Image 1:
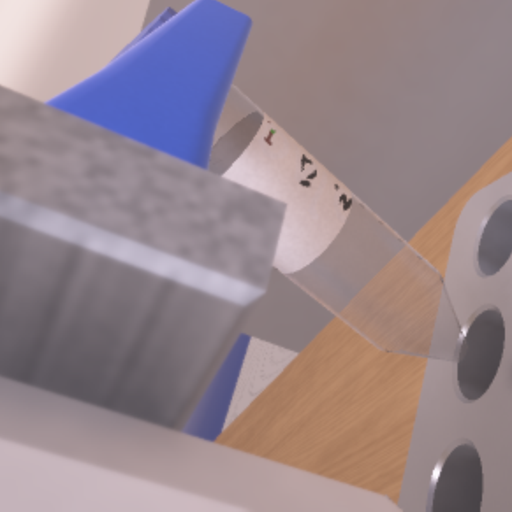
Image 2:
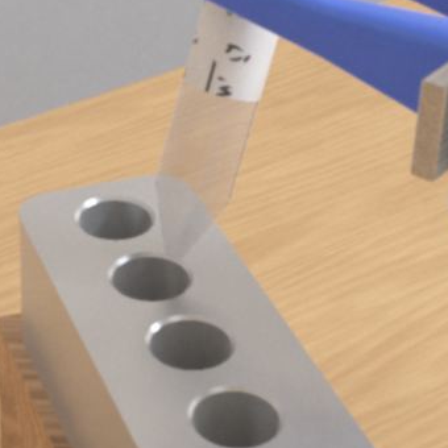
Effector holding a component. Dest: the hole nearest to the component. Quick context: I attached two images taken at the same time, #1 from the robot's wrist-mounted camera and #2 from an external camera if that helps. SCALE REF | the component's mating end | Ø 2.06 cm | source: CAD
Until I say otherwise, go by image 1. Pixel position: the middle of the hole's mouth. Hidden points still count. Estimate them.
(477, 351)
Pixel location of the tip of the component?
(458, 351)
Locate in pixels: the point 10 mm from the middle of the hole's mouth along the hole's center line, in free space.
(440, 337)
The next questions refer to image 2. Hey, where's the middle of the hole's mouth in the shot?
(150, 276)
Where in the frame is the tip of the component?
(174, 255)
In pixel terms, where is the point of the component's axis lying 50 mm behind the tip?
(224, 77)
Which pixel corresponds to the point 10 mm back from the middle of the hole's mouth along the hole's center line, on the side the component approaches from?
(151, 245)
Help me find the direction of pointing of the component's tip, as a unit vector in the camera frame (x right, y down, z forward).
[-0.24, 0.93, 0.27]
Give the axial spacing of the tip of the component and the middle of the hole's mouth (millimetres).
8 mm
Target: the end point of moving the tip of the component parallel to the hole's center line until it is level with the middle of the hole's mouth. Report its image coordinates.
(173, 278)
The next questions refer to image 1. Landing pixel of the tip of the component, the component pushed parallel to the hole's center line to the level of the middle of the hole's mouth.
(487, 362)
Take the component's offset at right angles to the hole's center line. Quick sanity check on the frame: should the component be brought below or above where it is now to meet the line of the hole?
Above
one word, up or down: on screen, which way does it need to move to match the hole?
up
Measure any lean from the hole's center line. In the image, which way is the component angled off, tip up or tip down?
Tip down
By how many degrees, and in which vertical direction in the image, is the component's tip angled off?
15° down
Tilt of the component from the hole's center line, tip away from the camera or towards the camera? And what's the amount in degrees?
Away, 15 deg
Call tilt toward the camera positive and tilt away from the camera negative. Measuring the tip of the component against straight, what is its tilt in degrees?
-15°
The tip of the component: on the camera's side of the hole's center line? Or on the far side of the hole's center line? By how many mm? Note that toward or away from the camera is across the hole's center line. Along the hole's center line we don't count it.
Camera's side, 6 mm
